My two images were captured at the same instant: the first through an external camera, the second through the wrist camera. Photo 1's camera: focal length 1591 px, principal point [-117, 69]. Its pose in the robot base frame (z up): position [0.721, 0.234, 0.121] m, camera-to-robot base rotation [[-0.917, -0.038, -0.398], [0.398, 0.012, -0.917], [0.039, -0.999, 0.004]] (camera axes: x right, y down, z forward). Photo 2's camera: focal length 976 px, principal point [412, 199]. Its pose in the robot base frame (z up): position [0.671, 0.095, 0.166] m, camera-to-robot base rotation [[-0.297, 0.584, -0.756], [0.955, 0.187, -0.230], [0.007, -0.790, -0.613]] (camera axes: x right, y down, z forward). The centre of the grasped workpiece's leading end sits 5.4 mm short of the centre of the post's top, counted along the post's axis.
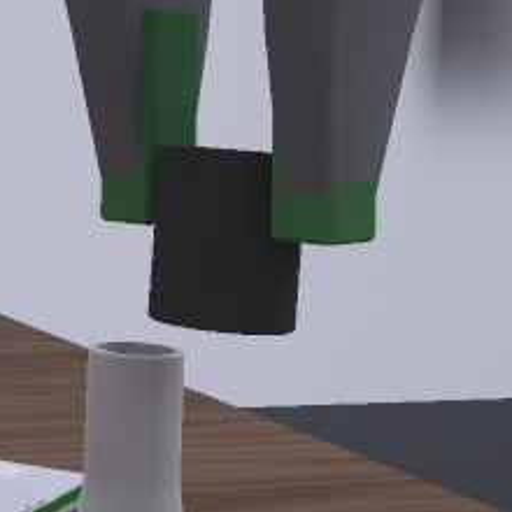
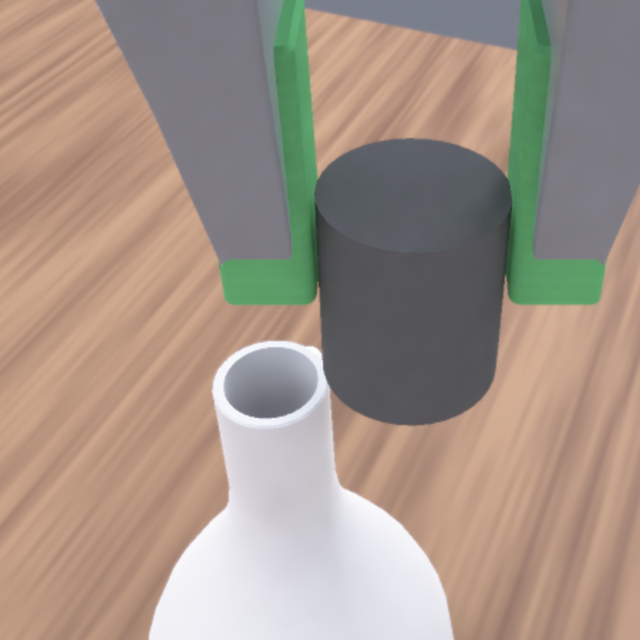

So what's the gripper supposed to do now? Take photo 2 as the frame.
Swing the grasped workpiece's top 2° towards the camera, pivoting on its leading end. Shift the grasped workpiece 0.014 m left and 0.004 m away from the camera. Then slide it straight on.
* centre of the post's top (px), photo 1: [136, 348]
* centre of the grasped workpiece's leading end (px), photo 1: [220, 323]
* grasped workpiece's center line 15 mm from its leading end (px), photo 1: [229, 199]
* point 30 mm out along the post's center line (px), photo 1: [145, 114]
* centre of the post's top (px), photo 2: [271, 381]
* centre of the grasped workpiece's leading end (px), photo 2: [409, 361]
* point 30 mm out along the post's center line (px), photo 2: [242, 147]
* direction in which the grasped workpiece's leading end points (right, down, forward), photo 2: [-0.02, 0.81, 0.58]
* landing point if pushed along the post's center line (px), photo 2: [409, 396]
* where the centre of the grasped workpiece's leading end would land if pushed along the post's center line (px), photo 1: [218, 368]

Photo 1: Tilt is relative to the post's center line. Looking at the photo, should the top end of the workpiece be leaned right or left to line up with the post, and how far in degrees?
Left, 2°

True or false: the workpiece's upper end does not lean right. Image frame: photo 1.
false
